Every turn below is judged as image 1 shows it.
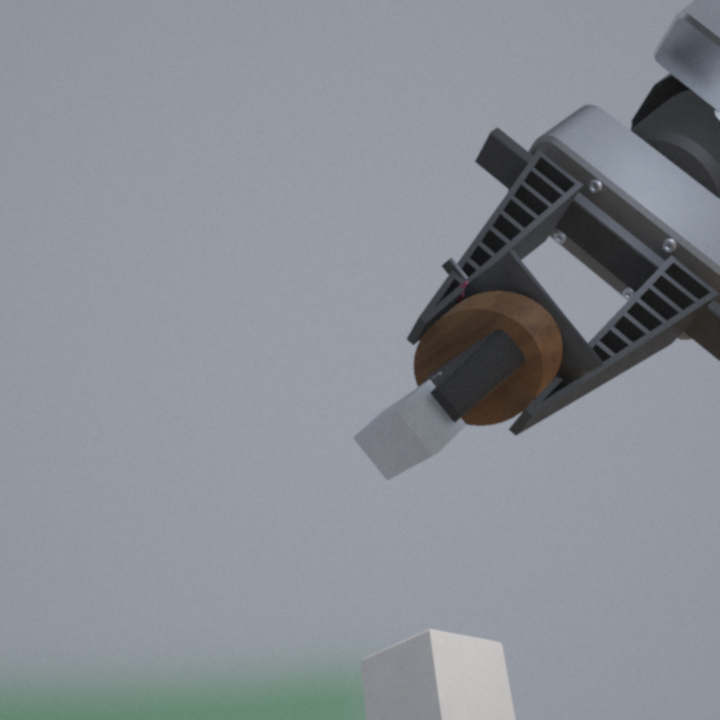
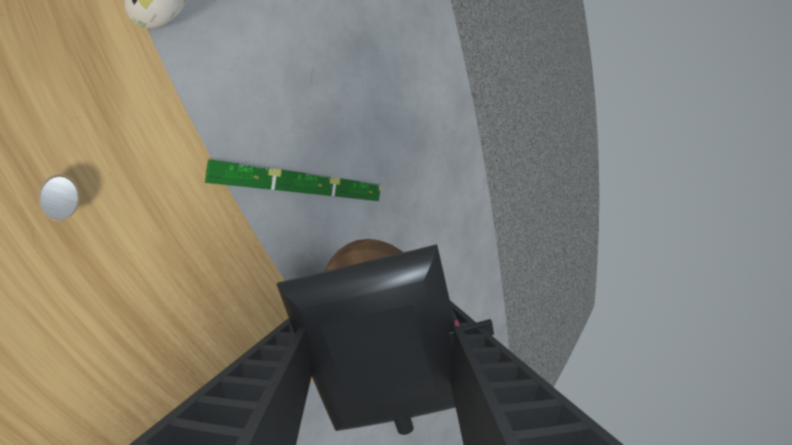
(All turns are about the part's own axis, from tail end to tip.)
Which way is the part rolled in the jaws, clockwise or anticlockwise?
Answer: Clockwise

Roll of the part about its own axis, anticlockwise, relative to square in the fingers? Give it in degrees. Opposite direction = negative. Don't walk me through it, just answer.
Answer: -15
